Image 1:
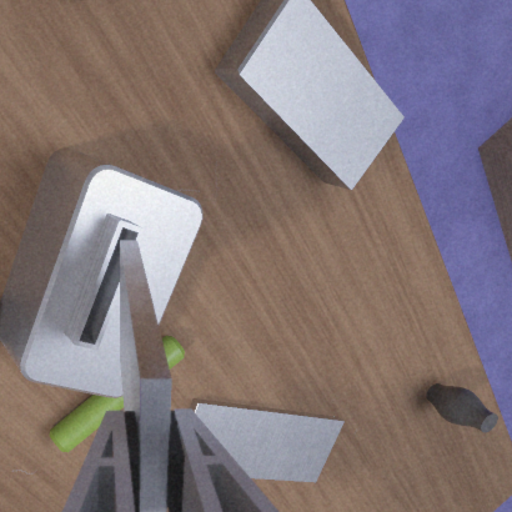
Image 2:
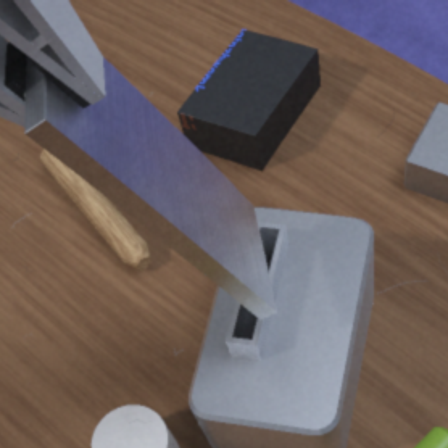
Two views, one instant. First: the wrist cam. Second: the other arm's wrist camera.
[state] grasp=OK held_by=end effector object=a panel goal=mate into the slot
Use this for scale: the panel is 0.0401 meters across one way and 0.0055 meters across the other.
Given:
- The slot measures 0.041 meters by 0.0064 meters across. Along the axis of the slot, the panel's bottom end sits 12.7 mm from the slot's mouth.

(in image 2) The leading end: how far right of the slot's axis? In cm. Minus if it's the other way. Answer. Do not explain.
0.2
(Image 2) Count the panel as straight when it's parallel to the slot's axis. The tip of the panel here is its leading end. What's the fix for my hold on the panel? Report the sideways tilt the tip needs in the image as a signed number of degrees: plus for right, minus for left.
-21°
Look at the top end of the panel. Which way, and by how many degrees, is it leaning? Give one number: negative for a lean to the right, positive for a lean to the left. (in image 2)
+21°
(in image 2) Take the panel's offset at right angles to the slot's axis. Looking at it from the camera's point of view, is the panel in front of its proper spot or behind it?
front
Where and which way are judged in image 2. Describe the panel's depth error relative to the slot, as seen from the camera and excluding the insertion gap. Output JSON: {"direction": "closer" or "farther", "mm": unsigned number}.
{"direction": "closer", "mm": 1}
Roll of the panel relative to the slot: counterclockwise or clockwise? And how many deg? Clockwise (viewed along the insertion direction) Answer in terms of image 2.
counterclockwise, 23 degrees
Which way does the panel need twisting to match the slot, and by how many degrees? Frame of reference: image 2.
Clockwise, 23°
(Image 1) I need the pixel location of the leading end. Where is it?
[128, 301]
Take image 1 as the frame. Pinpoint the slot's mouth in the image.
[108, 287]
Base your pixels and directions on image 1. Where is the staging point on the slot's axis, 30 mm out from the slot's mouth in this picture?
[146, 318]
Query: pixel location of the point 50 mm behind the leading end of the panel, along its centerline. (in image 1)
[137, 366]
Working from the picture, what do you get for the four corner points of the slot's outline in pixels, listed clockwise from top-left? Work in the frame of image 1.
[122, 226], [138, 232], [95, 344], [79, 340]
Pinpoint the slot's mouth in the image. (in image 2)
[256, 281]
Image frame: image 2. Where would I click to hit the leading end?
[257, 260]
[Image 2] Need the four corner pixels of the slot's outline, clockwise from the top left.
[260, 226], [279, 228], [252, 340], [231, 337]
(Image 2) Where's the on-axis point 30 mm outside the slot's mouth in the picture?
[243, 227]
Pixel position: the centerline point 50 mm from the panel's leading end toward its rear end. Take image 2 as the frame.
[163, 175]
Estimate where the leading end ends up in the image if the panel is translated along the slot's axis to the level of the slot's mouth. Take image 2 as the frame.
[262, 282]
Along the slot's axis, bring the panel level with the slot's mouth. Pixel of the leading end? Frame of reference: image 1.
[113, 289]
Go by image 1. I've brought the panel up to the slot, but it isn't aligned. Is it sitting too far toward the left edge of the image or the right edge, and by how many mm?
The right edge, 2 mm
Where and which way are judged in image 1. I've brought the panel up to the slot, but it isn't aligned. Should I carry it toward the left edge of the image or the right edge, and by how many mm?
The left edge, 2 mm
